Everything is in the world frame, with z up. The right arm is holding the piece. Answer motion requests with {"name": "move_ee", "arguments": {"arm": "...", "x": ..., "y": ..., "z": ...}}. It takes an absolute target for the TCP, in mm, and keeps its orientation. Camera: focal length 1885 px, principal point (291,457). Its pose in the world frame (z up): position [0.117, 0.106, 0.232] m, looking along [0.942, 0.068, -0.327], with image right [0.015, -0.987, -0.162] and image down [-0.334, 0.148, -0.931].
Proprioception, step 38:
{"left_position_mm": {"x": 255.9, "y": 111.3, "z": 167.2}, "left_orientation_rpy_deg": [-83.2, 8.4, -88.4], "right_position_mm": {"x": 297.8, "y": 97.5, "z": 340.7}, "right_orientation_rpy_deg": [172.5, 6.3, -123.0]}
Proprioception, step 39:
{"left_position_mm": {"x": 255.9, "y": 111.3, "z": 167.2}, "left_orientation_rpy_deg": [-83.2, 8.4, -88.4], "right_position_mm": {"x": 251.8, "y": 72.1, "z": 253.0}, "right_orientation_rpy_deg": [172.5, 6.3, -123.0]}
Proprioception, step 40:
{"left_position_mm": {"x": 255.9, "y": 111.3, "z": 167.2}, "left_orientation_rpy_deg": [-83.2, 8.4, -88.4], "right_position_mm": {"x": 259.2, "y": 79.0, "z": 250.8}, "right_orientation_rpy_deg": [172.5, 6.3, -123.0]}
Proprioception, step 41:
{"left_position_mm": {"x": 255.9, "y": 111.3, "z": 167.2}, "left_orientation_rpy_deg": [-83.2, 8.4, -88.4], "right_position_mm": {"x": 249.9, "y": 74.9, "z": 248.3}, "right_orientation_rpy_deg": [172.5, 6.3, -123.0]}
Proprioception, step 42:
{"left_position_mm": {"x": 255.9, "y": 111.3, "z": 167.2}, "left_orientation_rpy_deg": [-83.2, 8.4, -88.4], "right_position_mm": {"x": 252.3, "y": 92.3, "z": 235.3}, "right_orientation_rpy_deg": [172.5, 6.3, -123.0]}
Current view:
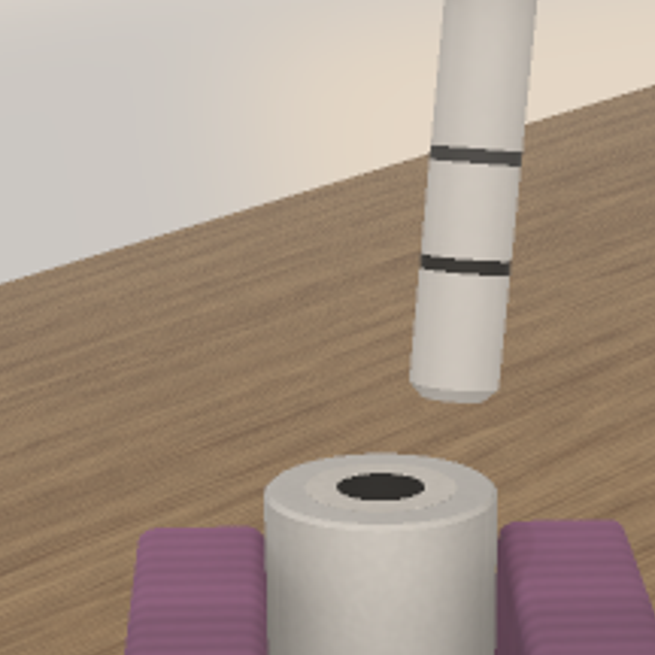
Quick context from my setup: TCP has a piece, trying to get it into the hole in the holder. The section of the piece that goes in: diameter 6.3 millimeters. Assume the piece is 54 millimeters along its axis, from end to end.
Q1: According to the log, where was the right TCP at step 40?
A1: {"x": 259.2, "y": 79.0, "z": 250.8}
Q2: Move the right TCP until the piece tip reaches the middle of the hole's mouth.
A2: {"name": "move_ee", "arguments": {"arm": "right", "x": 263.4, "y": 98.6, "z": 225.3}}
